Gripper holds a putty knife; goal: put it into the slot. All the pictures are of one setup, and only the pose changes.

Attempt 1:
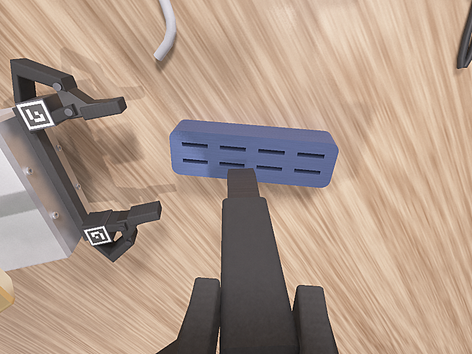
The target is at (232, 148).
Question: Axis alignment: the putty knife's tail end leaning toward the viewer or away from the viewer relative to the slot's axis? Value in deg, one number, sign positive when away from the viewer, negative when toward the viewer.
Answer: -2
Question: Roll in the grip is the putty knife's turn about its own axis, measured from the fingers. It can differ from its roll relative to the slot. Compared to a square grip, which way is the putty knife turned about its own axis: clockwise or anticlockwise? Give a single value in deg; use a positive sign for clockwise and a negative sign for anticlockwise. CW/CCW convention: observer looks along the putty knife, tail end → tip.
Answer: 0
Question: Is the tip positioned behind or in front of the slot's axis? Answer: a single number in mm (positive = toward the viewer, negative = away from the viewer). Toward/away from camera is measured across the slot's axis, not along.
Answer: -1

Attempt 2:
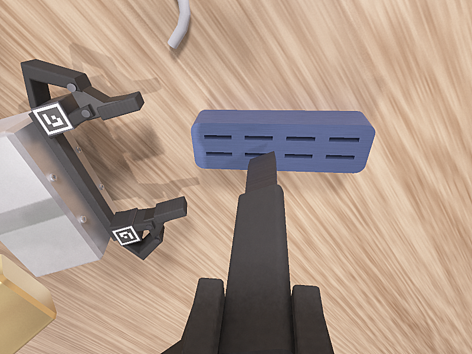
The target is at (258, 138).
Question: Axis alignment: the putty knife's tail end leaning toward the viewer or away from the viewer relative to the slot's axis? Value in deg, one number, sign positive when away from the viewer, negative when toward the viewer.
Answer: 1
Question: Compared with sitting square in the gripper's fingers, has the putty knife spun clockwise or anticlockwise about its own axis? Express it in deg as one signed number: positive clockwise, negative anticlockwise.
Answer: -24
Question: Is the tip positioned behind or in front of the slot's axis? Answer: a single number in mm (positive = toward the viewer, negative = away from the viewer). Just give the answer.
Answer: -2

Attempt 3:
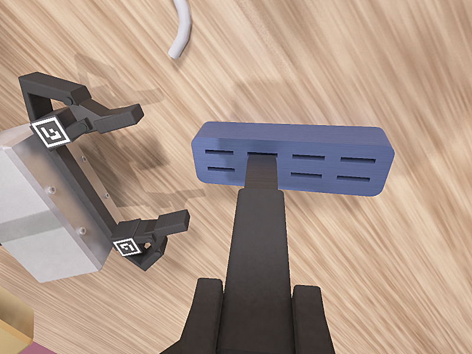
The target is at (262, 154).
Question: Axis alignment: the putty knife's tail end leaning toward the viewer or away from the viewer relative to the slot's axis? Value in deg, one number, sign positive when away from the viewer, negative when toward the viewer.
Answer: -1
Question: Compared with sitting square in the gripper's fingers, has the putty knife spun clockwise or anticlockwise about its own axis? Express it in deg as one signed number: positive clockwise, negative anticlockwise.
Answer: 0
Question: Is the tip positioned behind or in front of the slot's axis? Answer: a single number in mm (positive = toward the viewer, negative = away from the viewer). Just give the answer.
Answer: 0

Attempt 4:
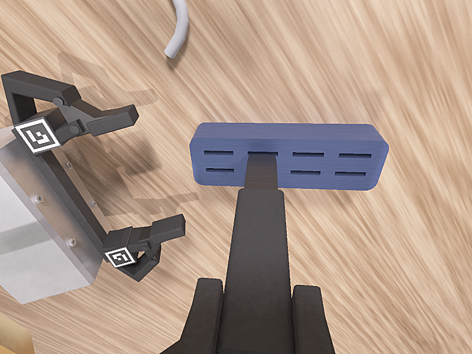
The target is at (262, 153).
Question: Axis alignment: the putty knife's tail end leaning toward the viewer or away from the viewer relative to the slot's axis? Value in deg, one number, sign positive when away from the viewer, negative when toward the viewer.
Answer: 1
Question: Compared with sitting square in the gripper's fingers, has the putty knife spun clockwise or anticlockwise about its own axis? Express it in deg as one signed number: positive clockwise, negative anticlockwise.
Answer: 0
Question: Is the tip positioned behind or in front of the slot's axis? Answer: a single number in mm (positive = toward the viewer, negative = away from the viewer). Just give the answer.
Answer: 0
